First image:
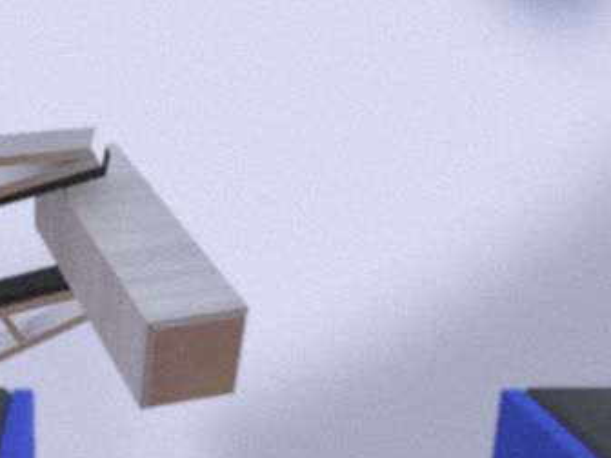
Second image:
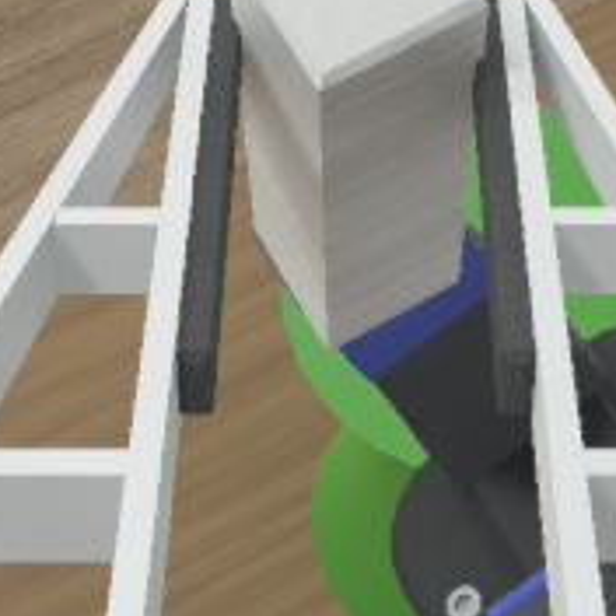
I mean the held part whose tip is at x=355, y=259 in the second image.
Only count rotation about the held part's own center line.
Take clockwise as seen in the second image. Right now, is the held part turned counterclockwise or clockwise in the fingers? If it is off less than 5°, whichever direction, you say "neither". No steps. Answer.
counterclockwise
